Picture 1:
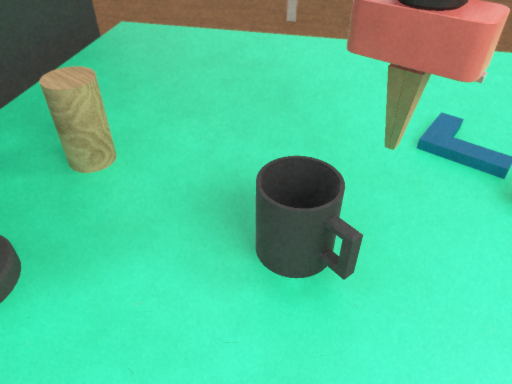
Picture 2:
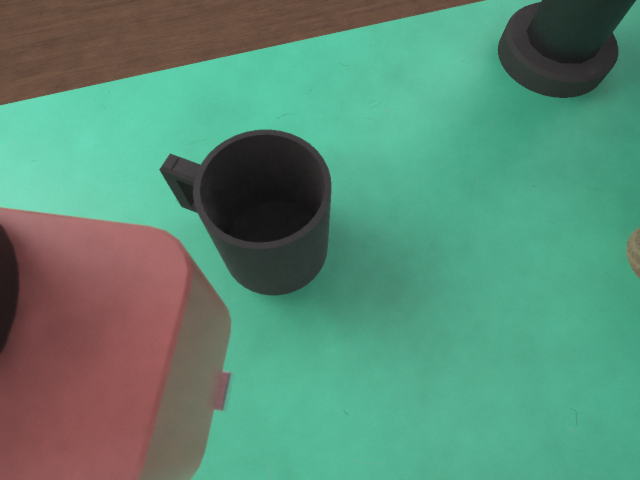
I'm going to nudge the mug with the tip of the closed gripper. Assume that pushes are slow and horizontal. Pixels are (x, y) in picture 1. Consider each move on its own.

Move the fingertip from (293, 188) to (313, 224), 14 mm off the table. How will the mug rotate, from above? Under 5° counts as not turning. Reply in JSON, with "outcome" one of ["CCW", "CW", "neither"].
{"outcome": "CW"}

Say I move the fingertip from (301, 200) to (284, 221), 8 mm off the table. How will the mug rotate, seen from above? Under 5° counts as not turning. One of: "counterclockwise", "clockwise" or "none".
counterclockwise

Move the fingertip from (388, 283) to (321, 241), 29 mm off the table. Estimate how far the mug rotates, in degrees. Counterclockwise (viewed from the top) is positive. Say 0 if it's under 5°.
0

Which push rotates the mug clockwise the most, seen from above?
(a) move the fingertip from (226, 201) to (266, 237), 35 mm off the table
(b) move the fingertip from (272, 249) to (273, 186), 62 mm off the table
(b)
